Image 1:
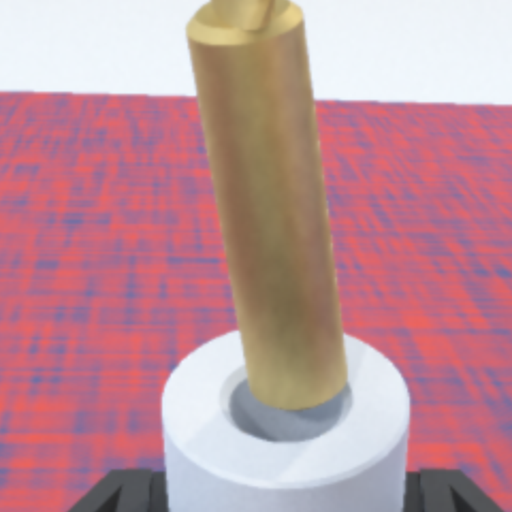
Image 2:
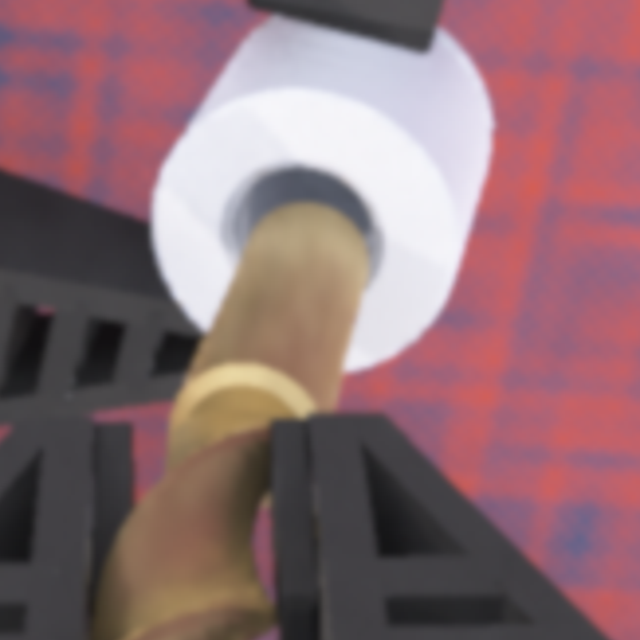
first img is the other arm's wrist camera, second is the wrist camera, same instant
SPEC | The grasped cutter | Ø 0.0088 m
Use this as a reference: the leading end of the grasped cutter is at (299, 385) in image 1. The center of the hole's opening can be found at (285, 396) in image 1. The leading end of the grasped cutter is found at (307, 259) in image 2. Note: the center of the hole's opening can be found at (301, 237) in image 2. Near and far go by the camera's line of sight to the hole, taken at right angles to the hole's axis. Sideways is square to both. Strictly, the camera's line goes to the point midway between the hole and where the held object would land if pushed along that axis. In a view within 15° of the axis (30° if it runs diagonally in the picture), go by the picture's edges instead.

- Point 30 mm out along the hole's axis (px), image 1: (285, 89)
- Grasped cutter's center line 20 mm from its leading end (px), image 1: (269, 187)
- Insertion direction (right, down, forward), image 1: [0.00, 0.80, 0.60]
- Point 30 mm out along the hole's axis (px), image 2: (211, 434)
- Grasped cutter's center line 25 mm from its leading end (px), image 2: (265, 381)
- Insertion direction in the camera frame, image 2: [0.24, -0.34, 0.91]
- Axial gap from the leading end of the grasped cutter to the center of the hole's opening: 0.6 mm
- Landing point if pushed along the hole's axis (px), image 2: (309, 255)
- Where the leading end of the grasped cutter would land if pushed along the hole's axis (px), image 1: (299, 390)

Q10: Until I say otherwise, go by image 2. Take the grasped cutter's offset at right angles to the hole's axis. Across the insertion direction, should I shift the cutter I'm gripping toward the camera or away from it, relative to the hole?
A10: I should shift it toward the camera.

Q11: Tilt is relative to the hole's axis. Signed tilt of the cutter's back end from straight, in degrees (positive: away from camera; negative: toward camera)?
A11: -7°

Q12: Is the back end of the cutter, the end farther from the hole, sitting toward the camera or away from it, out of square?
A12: Toward the camera

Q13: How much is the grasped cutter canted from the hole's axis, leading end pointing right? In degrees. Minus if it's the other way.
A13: -1

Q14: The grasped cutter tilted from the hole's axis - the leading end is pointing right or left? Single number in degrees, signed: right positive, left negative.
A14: -1

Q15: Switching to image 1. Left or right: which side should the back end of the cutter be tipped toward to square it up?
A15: Right
